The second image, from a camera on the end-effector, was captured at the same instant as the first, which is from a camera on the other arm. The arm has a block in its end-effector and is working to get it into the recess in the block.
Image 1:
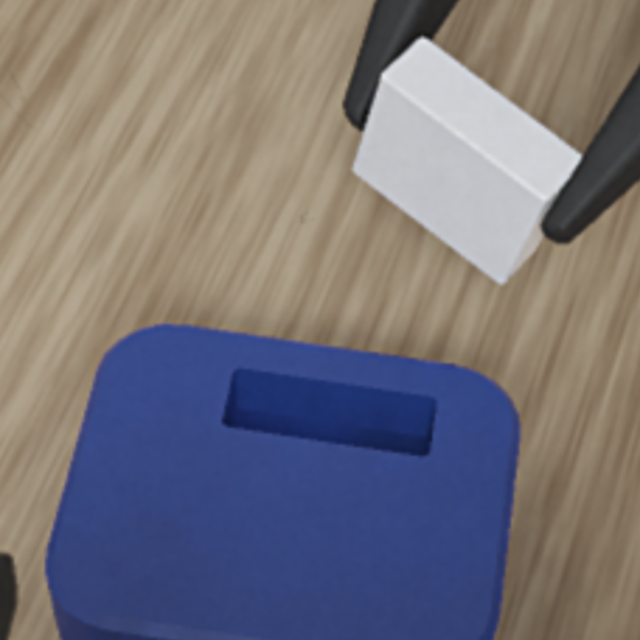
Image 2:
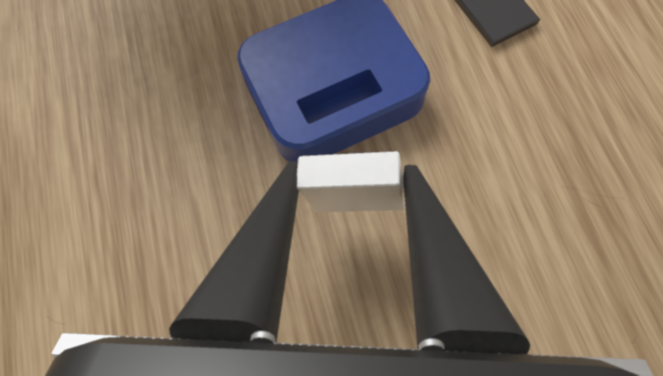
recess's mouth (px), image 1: (330, 411)
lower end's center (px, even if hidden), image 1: (444, 208)
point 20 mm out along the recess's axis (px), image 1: (337, 331)
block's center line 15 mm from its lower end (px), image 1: (468, 153)
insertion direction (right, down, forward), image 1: [-0.03, 0.47, 0.88]
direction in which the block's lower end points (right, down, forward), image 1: [-0.16, 0.34, 0.93]
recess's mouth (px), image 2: (339, 95)
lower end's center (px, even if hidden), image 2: (359, 196)
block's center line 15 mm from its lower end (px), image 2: (351, 180)
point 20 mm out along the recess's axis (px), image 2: (338, 67)
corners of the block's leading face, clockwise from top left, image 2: (317, 184), (403, 181), (403, 209), (315, 211)
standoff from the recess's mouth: 4.3 mm
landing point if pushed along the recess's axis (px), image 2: (358, 200)
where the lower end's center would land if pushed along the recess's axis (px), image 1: (441, 226)
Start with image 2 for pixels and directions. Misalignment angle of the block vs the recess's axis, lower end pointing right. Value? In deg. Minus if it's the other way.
11
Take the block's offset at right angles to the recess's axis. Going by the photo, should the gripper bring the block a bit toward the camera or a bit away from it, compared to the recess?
A bit away from the camera, 43.9 mm.
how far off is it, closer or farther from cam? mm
closer, 43.9 mm
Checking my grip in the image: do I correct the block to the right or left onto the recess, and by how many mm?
Left, 7.9 mm
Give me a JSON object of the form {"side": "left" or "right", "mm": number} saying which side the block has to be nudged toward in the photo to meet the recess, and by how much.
{"side": "left", "mm": 7.9}
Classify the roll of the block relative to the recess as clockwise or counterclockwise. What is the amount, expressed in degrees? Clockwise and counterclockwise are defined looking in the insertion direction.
clockwise, 28°
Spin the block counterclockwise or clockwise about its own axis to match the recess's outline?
counterclockwise
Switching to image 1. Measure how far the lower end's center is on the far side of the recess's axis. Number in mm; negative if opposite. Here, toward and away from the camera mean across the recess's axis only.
42.3
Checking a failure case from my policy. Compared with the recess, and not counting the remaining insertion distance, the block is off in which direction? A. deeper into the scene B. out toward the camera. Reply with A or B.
A
